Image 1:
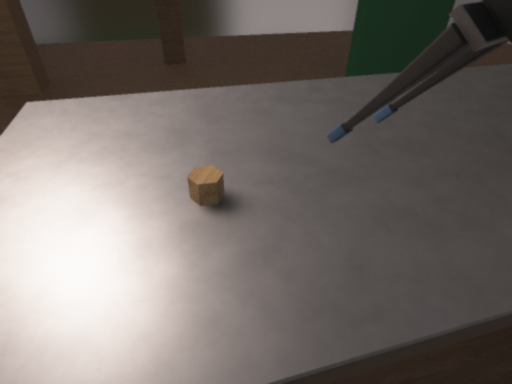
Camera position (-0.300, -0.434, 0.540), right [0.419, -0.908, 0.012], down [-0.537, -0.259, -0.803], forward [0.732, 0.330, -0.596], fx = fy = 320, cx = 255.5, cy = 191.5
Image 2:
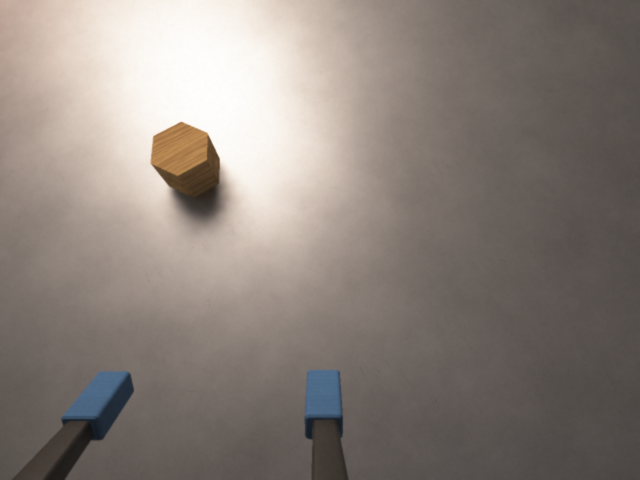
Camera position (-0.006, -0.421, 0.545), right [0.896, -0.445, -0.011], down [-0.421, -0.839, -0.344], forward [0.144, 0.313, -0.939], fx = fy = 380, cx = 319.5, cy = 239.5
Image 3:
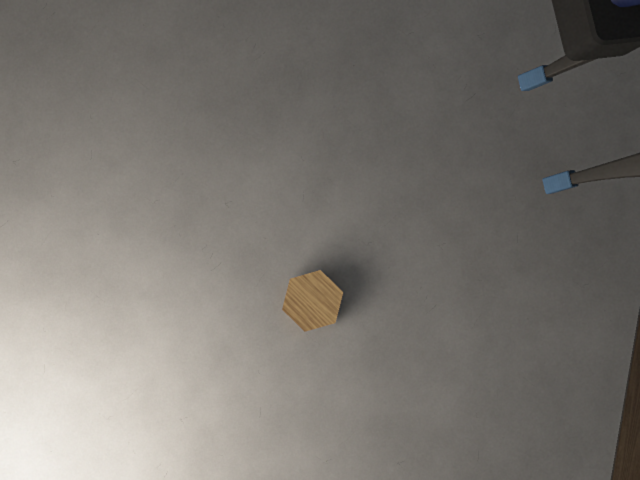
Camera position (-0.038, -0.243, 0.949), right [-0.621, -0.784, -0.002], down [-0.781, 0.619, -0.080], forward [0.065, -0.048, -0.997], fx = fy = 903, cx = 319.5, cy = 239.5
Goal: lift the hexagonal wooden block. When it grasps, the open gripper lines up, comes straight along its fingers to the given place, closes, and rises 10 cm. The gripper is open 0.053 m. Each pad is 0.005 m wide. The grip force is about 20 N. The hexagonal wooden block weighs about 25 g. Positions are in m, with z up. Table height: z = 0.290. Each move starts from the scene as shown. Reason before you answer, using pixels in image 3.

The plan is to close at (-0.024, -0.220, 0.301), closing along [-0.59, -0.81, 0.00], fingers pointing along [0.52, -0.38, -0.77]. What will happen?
Open fingertips: (247, 318) and (321, 315)
Their height above the table: 0.011 m
Way in: a finger hits the hexagonal wooden block at (323, 325).
Answer: A finger hits the hexagonal wooden block on the way in.

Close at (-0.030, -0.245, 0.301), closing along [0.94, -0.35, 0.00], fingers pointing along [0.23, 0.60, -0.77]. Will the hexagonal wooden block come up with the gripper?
Open fingertips: (305, 266) and (327, 337)
Their height above the table: 0.011 m
Way in: clear.
The fingers overlap it by 0.030 m from their tips.
Width at the pads: 0.037 m
Once gripped, the pads press on it head-on.
Weight: about 25 g
Center of mass: (312, 301)
The pads can hold that.
Answer: Yes

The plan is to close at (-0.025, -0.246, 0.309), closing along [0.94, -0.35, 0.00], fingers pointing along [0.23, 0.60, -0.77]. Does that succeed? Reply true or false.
Open fingertips: (302, 259) and (325, 331)
Their height above the table: 0.019 m
Way in: clear.
The fingers overlap it by 0.020 m from their tips.
Width at the pads: 0.037 m
Once gripped, the pads press on it head-on.
Weight: about 25 g
Center of mass: (312, 301)
The pads can hold that.
Answer: true
